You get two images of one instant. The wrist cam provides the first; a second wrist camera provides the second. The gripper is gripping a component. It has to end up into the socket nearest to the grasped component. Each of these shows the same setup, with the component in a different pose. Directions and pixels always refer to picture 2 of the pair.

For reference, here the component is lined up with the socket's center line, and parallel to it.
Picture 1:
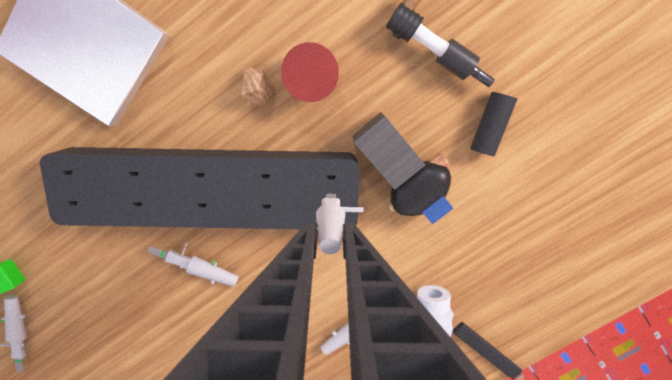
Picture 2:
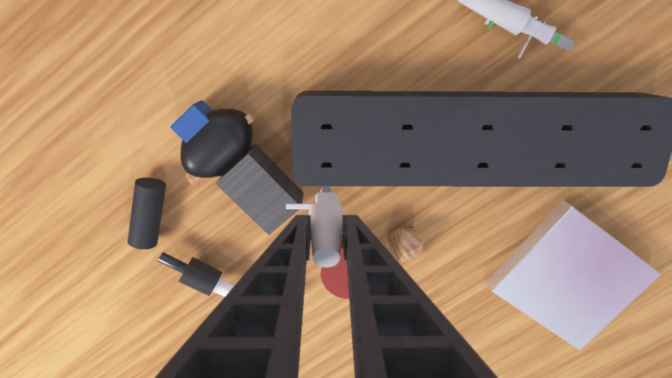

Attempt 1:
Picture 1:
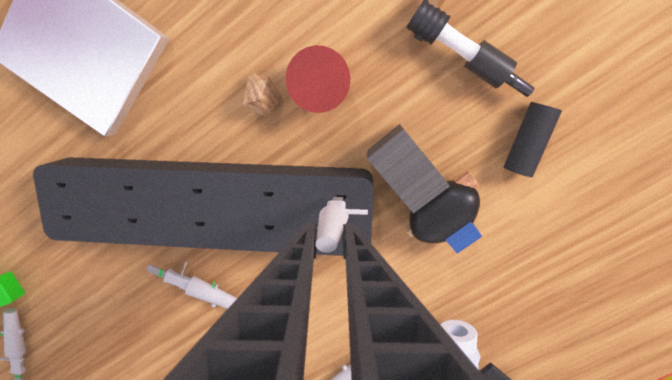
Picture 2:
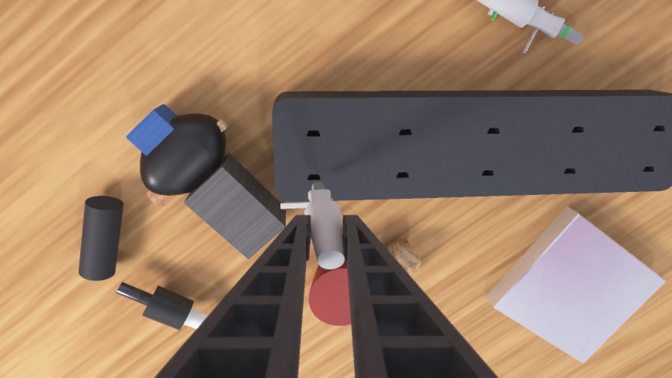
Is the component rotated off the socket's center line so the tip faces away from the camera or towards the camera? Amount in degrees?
towards, 1.8°
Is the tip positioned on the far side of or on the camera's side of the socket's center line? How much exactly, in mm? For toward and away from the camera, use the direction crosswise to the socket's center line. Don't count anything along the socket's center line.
far side, 1 mm
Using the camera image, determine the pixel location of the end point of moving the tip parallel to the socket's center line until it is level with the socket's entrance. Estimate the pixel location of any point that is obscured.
(316, 179)

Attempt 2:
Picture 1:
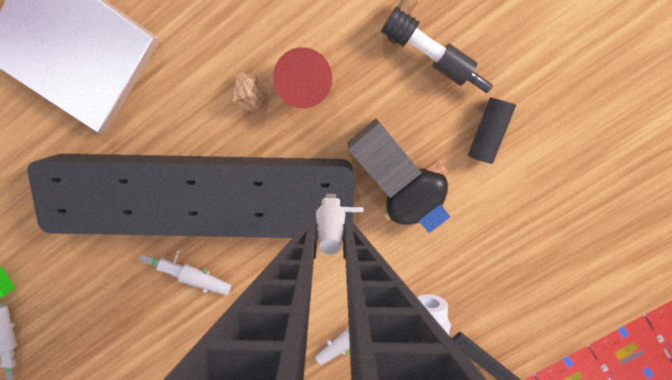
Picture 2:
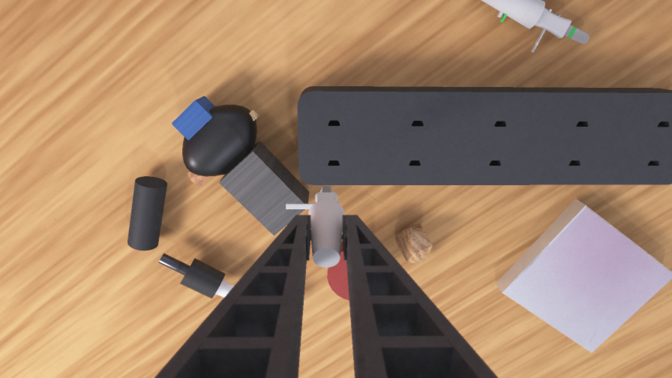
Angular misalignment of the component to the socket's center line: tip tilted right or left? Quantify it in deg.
right, 0.3°
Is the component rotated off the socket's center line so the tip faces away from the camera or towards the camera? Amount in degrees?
away, 0.1°
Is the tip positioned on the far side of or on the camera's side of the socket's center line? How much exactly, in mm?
far side, 2 mm
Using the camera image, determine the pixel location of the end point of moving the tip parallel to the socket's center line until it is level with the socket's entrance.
(326, 168)
